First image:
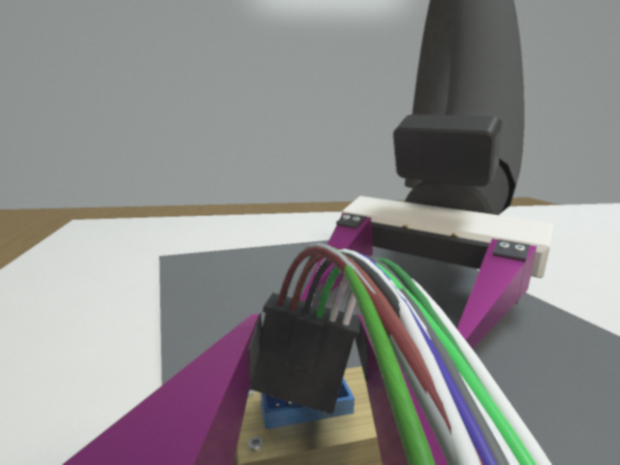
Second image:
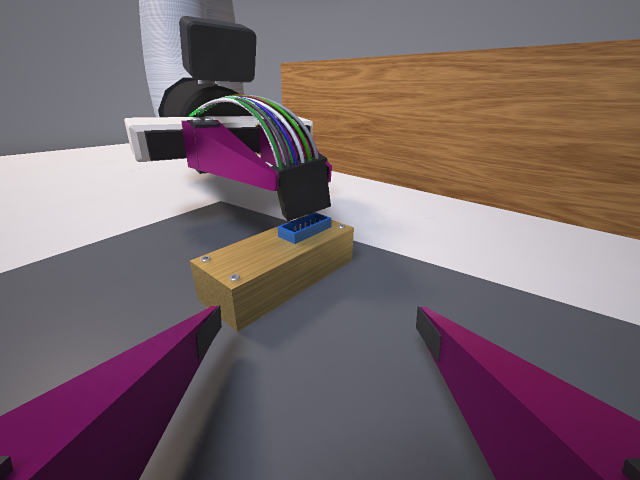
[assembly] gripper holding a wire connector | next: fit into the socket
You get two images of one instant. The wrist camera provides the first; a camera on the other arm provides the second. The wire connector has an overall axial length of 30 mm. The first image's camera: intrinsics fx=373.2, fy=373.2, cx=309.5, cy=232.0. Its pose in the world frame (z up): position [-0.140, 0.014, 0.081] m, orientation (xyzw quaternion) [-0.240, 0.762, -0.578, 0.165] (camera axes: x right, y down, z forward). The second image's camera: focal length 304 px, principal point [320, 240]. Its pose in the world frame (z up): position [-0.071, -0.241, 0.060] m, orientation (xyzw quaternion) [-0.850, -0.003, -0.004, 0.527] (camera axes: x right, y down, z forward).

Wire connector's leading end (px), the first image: [293, 392]
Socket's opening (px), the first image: [306, 391]
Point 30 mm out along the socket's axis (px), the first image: [308, 315]
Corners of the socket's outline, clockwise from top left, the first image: [263, 387], [339, 376], [350, 396], [268, 410]
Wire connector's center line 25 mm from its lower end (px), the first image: [309, 325]
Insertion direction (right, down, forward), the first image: [-0.03, 0.96, 0.28]
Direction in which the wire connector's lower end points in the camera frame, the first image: [-0.22, 0.95, 0.23]
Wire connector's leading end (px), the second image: [306, 210]
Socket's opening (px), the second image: [305, 222]
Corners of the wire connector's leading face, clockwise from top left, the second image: [281, 214], [323, 199], [331, 206], [287, 221]
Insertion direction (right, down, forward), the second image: [-0.01, 0.90, 0.44]
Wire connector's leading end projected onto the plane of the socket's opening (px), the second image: [306, 217]
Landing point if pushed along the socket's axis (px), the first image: [293, 403]
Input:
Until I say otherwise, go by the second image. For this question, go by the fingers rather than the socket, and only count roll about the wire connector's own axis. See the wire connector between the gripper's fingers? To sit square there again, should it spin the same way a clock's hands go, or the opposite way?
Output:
It should spin the opposite way to a clock's hands, by 9°.
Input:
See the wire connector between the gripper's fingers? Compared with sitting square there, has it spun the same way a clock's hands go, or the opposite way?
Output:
It has spun the same way as a clock's hands, by 9°.
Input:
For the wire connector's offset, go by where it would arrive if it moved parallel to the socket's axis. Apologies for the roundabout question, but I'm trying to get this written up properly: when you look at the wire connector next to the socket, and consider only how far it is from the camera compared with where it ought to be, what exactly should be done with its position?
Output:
Move it closer to the camera
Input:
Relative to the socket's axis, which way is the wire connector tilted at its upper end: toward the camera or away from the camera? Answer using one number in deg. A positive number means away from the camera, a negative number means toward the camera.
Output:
-8
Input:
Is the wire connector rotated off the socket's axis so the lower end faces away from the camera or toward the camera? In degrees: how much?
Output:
Away, 8°
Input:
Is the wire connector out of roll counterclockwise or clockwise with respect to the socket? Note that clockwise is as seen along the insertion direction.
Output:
Clockwise
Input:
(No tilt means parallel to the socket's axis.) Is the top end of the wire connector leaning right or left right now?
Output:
Left
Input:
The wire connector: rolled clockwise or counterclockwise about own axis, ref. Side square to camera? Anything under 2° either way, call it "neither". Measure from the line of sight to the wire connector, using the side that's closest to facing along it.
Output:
Counterclockwise
